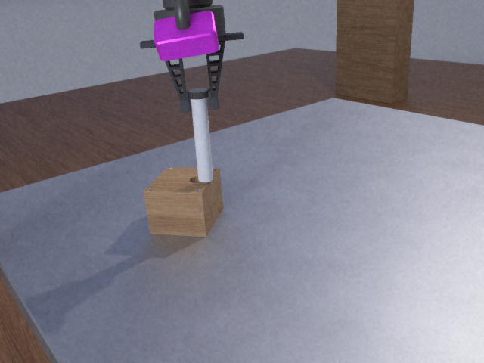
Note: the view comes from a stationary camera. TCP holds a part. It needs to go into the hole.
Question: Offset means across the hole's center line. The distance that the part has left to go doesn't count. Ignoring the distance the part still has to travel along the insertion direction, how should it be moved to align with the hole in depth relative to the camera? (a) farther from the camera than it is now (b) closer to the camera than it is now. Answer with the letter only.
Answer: a
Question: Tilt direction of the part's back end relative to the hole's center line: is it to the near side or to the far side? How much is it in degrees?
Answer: Near side, 1 deg
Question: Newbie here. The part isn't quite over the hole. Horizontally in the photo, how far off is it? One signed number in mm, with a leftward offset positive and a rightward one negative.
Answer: -9.7 mm
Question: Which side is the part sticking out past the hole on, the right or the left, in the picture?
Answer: right
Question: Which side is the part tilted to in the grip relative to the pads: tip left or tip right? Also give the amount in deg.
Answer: Left, 2 deg
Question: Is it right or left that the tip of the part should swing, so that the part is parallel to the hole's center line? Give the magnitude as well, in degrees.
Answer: Right, 1 deg
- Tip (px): (205, 179)
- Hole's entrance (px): (197, 179)
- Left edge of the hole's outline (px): (189, 180)
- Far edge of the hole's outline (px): (197, 176)
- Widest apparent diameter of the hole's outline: 17 px
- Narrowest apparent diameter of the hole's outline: 6 px
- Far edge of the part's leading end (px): (205, 177)
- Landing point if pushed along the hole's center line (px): (206, 181)
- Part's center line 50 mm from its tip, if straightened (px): (201, 139)
